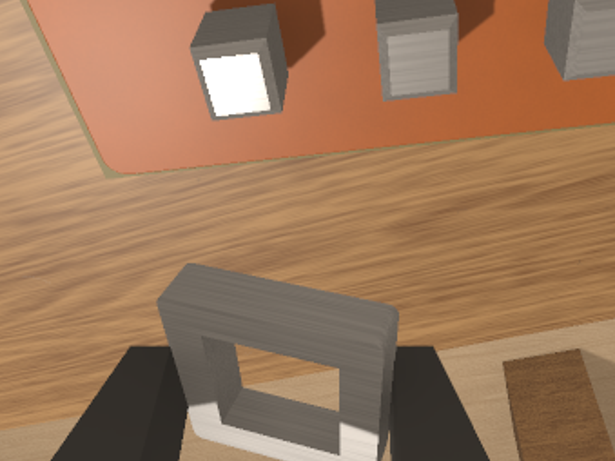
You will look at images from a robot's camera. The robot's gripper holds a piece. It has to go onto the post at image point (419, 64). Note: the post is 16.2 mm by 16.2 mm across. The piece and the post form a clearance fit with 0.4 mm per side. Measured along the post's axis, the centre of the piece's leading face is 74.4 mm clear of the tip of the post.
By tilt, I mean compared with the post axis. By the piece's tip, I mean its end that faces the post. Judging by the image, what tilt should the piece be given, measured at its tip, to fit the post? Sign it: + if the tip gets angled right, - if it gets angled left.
-17°

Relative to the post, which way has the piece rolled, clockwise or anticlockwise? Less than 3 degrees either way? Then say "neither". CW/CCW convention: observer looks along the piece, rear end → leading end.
clockwise

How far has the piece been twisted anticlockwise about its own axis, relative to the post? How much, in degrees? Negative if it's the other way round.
-7

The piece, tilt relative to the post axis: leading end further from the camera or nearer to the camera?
further

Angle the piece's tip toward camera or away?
toward

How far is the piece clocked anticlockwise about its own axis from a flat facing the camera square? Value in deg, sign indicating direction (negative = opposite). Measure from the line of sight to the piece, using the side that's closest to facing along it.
21

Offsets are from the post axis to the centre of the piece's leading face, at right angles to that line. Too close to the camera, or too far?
Too far.

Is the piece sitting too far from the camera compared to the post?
Yes

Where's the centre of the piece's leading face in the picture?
(294, 360)

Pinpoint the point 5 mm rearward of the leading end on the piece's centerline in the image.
(280, 387)

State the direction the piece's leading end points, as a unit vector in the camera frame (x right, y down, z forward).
[0.30, -0.67, 0.68]

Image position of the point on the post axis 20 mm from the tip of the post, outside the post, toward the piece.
(426, 110)

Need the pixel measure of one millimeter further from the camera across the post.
4.9

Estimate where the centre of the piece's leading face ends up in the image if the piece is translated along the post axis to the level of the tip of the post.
(317, 97)

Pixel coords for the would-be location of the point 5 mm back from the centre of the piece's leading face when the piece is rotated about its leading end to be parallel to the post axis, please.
(291, 390)

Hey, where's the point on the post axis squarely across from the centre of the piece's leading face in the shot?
(463, 323)
